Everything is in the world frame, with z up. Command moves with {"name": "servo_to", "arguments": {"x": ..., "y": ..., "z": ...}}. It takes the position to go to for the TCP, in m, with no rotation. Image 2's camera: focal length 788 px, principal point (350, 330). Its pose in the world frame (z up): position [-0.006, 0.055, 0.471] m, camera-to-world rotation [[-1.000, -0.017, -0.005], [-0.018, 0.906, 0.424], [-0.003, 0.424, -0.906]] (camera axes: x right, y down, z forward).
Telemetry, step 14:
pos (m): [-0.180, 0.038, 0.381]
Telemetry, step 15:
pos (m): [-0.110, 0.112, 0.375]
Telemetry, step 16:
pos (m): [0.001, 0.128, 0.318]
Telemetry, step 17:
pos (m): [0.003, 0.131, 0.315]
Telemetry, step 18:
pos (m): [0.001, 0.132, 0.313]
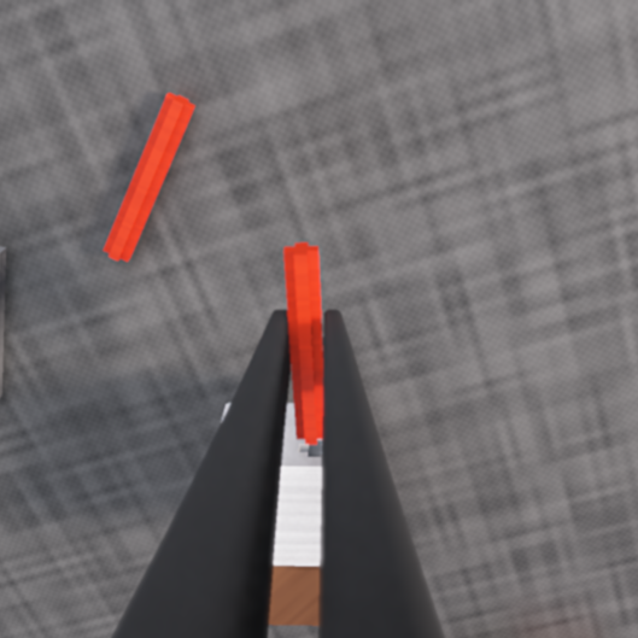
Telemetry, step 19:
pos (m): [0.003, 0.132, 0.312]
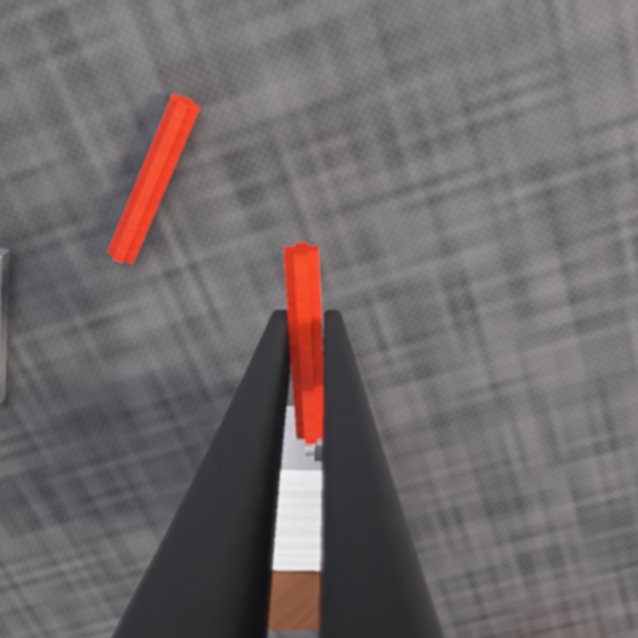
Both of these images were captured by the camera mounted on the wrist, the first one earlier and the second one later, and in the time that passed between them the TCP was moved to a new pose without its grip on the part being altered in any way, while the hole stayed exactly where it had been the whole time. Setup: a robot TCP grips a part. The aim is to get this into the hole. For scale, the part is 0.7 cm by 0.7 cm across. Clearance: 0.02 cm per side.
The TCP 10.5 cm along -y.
{"name": "servo_to", "arguments": {"x": 0.003, "y": 0.027, "z": 0.312}}
